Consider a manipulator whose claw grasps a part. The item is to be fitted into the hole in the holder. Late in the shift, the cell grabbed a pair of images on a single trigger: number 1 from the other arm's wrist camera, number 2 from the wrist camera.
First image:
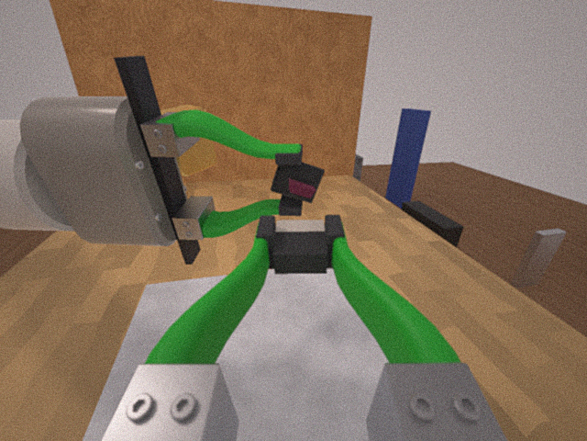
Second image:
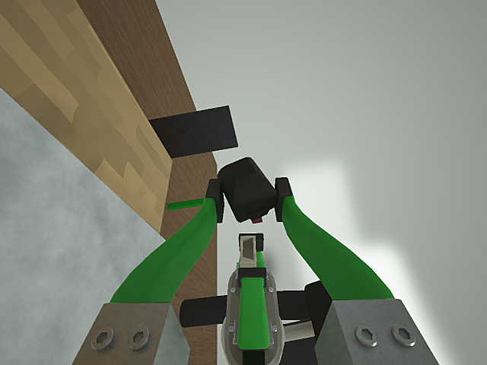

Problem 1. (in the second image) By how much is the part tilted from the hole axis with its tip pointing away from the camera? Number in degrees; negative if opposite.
7

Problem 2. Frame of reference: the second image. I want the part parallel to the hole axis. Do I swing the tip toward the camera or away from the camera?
toward

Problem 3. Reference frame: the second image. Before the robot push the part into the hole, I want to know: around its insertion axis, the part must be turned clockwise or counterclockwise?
Clockwise

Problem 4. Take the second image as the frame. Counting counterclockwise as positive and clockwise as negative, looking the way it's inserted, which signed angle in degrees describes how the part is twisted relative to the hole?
21°

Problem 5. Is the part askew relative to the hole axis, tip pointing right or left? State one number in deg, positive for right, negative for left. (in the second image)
9

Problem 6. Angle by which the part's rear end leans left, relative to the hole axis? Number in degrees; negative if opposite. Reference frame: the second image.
9

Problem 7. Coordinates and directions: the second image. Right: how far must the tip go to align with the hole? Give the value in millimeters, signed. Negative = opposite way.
-3.7

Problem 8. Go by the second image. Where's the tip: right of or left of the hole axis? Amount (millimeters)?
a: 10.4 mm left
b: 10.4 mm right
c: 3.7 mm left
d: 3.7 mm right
d

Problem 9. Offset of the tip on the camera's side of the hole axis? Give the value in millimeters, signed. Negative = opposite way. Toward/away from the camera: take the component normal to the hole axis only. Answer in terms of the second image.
-1.3

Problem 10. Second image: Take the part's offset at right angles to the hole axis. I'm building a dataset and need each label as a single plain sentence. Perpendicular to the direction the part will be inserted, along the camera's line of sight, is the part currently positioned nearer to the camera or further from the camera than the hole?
It is positioned further from the camera.
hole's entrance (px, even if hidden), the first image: (300,228)
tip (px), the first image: (302,191)
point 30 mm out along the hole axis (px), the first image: (299,197)
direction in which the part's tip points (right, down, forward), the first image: [0.12, 0.43, -0.90]
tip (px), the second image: (253,214)
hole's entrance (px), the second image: (247,248)
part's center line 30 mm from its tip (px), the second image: (244,179)
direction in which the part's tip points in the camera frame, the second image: [0.17, 0.69, 0.70]
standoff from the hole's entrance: 30.6 mm
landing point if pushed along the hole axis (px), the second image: (253,246)
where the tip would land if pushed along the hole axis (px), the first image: (302,222)

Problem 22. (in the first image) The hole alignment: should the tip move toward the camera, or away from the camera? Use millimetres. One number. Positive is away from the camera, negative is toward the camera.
3.6

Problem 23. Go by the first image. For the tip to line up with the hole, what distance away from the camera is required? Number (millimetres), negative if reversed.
3.6
